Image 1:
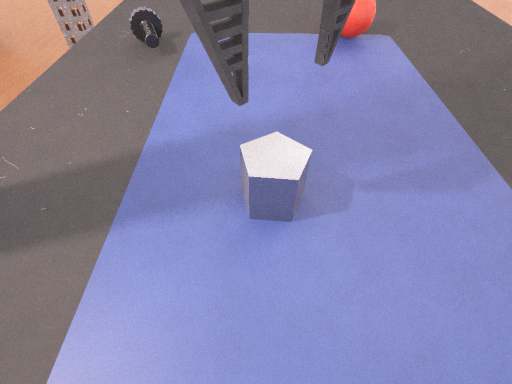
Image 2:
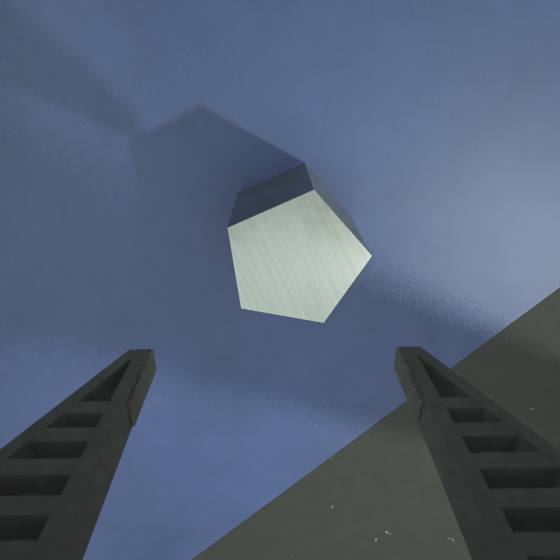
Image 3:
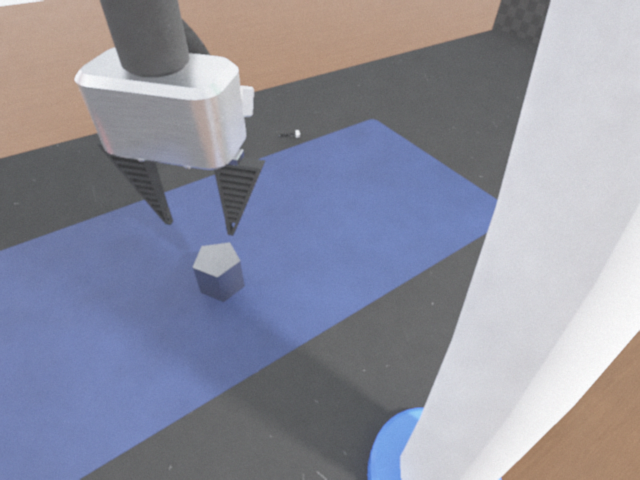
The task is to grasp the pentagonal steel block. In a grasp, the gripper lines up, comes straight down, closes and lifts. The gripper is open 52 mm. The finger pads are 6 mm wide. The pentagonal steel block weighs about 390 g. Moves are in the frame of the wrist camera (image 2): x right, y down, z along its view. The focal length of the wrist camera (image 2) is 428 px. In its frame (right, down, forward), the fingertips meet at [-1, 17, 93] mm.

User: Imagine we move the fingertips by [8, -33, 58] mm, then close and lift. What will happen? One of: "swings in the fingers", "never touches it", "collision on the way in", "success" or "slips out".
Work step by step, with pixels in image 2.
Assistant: Open fingertips: [225, 235] and [372, 233]
Their height above the table: 15 mm
Way in: clear.
The fingers overlap it by 24 mm from their tips.
Width at the pads: 41 mm
Once gripped, the pads press on it head-on.
Weight: about 390 g
Center of mass: [292, 240], 2 mm horizontally from the middle of where it's gripped
The pads can hold that.
Answer: success

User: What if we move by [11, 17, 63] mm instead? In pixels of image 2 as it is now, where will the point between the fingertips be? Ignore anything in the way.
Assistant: [308, 373]

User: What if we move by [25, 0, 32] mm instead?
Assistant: [363, 337]
